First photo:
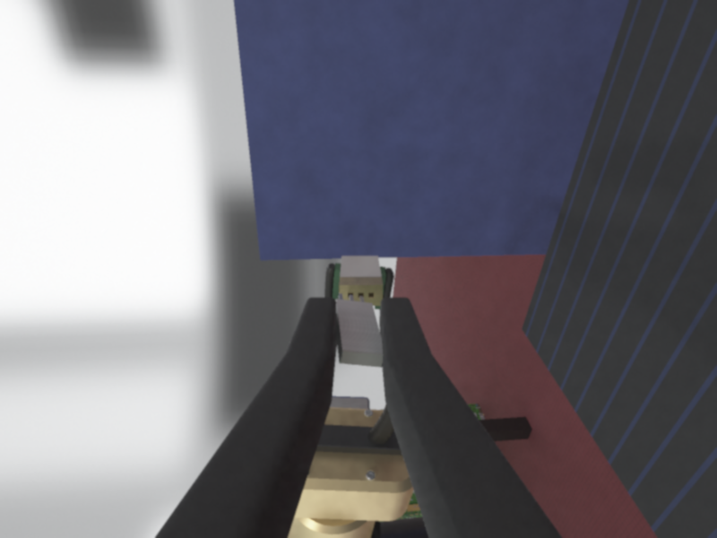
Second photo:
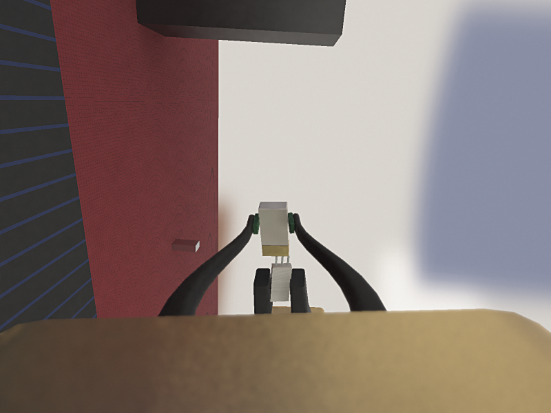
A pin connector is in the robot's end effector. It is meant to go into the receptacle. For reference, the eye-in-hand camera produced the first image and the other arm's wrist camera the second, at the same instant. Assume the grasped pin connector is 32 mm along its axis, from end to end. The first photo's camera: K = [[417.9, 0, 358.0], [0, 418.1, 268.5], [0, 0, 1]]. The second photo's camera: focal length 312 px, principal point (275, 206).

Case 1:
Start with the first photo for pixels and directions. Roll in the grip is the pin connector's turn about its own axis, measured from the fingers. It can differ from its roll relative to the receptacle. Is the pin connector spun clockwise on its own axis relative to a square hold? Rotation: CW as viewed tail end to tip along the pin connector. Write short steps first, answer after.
Across its tip, its midline runs from (338, 294) to (362, 297)
Square in the fingers, that would run from (338, 296) to (363, 295)
So it's rolled about 12° clockwise
Answer: yes
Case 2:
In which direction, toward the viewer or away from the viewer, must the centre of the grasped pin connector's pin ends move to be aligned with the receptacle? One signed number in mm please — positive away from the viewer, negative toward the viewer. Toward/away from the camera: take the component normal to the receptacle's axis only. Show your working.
The first photo: tip at (350, 296), receptacle at (361, 295)
The second photo: tip at (282, 256), receptacle at (276, 251)
Let g be the gap along the axis, d the offset away from the first photo's camera, and s the offset to the right in the first photo
s ≈ -3.4 mm
In the first photo it looks 0.1 mm out along the axis: 0.41 g + 0.91 d + 0.03 s = 0.1
In the second photo it looks 2.6 mm out along the axis: 0.77 g + 0.63 d - 0.08 s = 2.6
Solving: g = 4.5 mm, d = -1.8 mm
Answer: 1.8
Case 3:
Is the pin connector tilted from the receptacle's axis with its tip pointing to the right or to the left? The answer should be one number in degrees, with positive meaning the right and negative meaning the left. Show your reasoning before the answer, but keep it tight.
Tip at (350, 296)
30 mm back along its center line: (361, 353)
If it were straight, that would be at (349, 343)
The difference has a component of 11.6 px to the right
At about 3.81 px/mm, that's 11.6 / 3.81 = 3.0 mm
Its tail end leans asin(3.0 / 30) = 6° that way, so its tip points to the left
Answer: -6
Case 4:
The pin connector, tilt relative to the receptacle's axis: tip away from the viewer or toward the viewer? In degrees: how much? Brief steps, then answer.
If it were straight, the pin connector would be seen about 24° from end-on
It's seen about 31° from end-on
Its tail end leans 31 - 24 = 7° away from the viewer, so its tip points toward the viewer
Answer: 7 degrees toward
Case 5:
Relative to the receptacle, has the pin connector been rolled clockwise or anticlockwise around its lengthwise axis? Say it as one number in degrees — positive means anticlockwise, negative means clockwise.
-12
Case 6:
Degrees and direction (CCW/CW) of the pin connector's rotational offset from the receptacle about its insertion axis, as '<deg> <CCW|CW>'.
12 CW
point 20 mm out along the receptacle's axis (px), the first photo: (362, 323)
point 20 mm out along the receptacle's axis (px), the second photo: (277, 277)
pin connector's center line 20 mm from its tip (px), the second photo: (280, 283)
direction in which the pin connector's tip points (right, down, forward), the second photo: [0.06, -0.91, -0.42]
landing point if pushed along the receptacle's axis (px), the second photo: (282, 250)
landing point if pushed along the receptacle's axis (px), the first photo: (350, 290)
